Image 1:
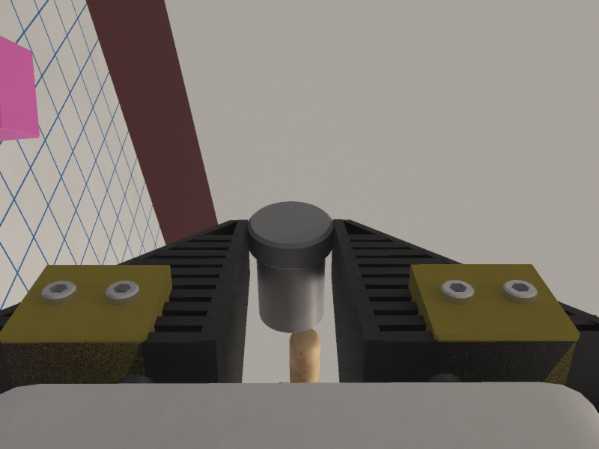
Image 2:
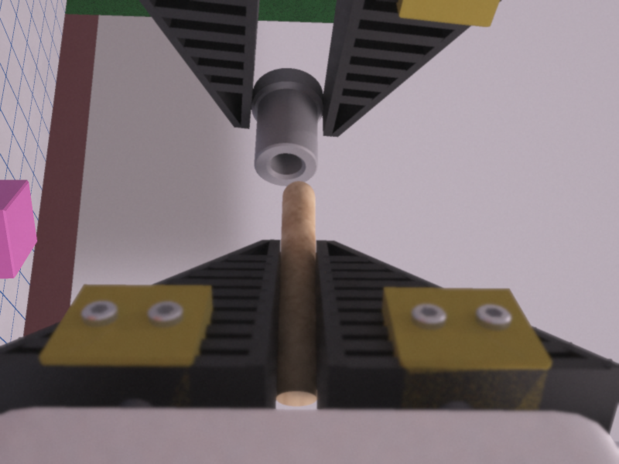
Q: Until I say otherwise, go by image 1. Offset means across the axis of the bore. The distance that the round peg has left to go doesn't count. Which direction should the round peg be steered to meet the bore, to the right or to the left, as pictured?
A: It should be steered to the left.
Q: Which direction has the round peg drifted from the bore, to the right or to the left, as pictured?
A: It has drifted to the right.
